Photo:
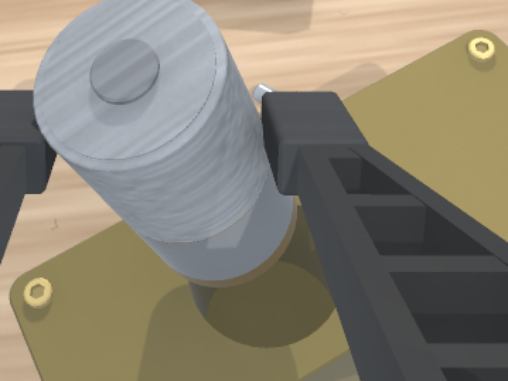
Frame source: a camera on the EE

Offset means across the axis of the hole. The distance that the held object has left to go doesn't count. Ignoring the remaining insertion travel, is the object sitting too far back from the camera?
Yes.
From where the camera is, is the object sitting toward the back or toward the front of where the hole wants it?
back
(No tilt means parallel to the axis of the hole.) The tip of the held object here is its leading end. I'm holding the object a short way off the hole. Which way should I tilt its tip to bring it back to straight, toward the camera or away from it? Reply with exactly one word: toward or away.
toward
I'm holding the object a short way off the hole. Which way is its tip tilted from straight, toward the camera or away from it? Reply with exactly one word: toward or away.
away
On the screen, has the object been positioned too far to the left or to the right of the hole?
It has been positioned too far to the left.
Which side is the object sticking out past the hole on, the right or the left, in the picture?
left
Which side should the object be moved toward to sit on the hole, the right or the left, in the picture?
right
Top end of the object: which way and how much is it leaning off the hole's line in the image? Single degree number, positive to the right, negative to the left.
-9.7°
